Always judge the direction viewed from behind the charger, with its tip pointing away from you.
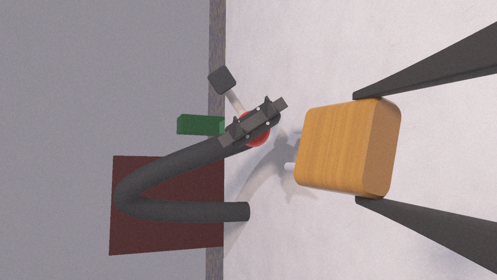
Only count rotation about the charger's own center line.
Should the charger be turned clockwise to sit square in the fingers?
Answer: No

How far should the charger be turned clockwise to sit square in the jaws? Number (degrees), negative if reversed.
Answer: -16
